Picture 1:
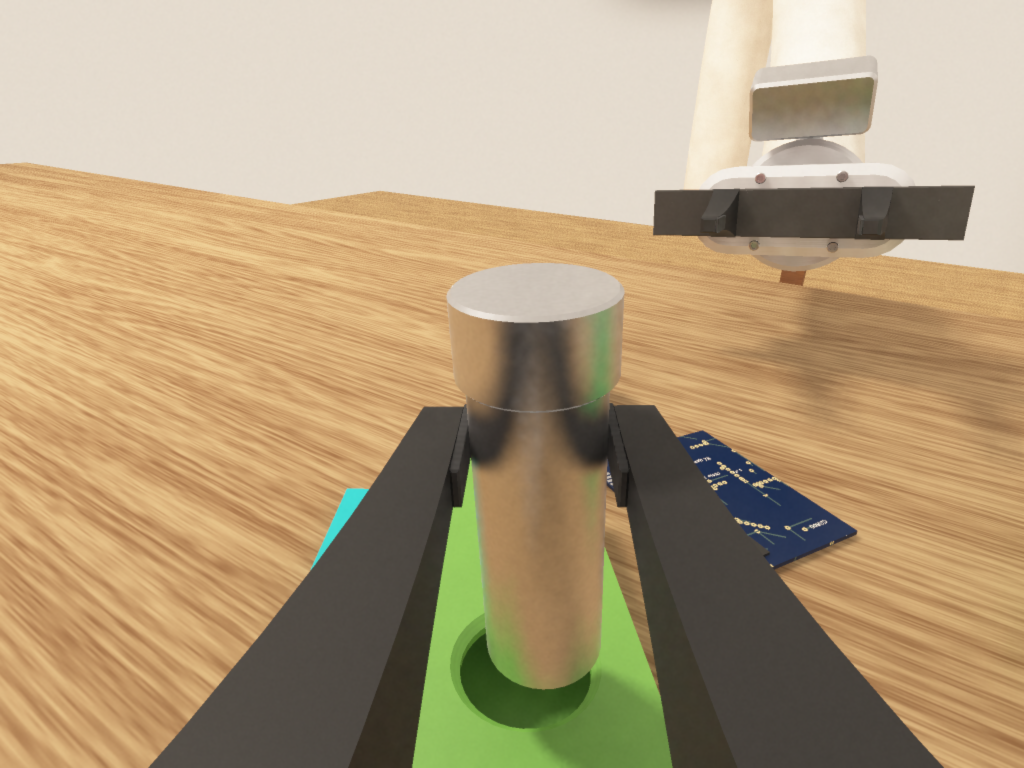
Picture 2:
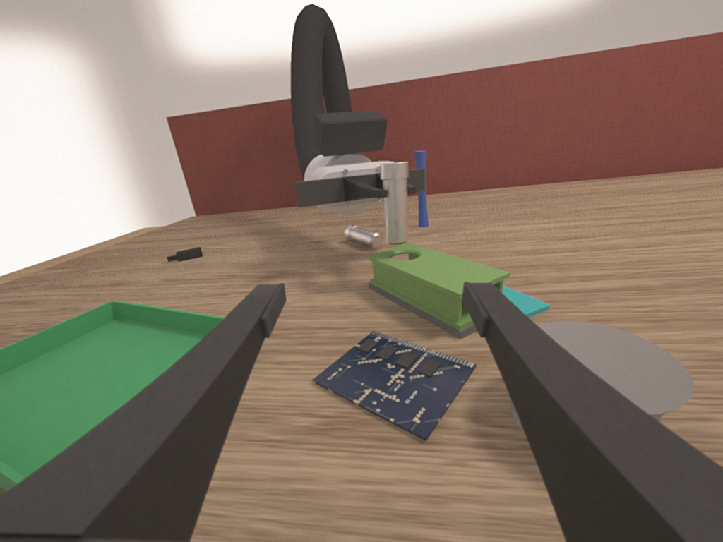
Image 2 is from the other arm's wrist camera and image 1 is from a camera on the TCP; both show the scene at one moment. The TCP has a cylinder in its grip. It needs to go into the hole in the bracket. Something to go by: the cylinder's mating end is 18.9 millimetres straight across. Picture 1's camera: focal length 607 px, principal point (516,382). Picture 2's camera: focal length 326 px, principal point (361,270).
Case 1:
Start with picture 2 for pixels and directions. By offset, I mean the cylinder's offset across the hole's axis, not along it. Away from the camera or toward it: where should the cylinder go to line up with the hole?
Toward it
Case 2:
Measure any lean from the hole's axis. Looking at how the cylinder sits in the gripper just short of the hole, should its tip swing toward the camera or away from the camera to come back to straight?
Its tip should swing 3° away from the camera.
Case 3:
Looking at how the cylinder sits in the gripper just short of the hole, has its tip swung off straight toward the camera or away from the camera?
Its tip has swung 3° toward the camera.
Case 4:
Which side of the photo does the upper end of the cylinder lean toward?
The right.
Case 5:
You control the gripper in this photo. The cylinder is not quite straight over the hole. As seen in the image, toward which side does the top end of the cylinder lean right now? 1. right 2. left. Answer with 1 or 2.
1
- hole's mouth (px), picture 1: (525,660)
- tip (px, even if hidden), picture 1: (544,646)
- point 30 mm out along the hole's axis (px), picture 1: (530,530)
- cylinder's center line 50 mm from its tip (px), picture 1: (537,380)
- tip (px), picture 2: (397,242)
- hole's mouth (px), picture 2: (404,255)
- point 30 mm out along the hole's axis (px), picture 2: (401,219)
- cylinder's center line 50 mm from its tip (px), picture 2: (394,180)
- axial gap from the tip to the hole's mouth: 10.2 mm
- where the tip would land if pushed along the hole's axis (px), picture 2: (397,254)
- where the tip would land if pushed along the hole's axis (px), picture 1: (541,688)
